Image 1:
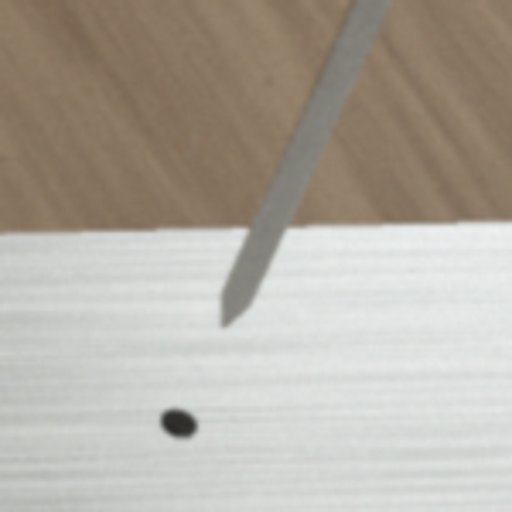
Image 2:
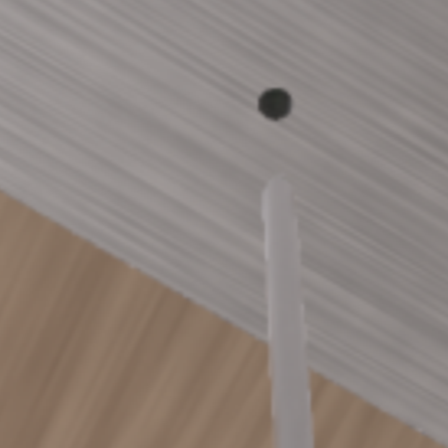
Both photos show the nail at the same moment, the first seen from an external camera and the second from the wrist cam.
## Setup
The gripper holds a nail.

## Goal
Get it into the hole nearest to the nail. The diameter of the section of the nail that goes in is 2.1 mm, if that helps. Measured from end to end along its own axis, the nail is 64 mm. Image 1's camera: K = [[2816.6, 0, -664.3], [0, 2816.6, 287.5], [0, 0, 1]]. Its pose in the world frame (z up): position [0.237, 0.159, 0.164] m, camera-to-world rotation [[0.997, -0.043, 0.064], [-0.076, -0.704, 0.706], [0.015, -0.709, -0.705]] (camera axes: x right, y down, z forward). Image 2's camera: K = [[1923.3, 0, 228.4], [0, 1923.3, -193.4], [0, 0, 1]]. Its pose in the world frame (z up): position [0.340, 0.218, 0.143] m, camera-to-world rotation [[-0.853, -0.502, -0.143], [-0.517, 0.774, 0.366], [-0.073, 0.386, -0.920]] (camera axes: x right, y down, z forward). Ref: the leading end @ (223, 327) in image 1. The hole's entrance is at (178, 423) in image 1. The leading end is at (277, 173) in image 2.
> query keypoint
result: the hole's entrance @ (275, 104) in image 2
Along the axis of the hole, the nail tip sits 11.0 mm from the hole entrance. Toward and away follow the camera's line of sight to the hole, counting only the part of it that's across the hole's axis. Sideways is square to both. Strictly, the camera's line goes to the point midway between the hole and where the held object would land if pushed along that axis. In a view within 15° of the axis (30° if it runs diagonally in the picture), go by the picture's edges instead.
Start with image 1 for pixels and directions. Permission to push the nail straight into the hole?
Yes. It's lined up and straight, so guide it straight in.
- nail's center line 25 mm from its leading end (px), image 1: (338, 72)
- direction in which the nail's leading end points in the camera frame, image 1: [-0.02, 0.61, 0.79]
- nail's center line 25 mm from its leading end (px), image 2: (290, 383)
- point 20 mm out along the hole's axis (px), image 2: (282, 239)
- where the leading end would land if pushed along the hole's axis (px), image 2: (274, 104)
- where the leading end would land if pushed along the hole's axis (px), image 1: (179, 423)
